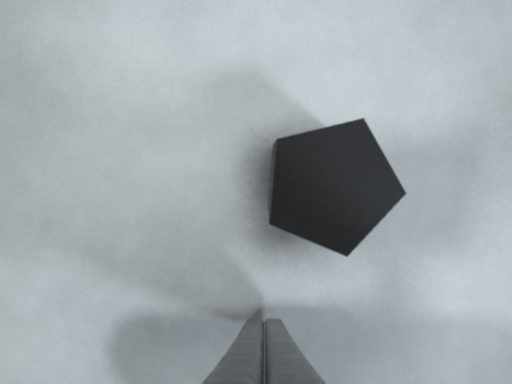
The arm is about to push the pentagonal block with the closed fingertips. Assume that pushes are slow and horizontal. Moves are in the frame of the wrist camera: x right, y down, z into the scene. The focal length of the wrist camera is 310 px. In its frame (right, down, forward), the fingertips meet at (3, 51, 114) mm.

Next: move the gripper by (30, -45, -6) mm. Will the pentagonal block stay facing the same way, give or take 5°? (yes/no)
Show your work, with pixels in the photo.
The push goes from (264, 331) to (351, 209).
In the photo, it goes mostly up.
The center of mass is at (319, 181). Projected to the push's height, it's at (313, 179).
The push's line passes right of the center of mass.
Pushing up, right of the center of mass, turns it counterclockwise.
Answer: no
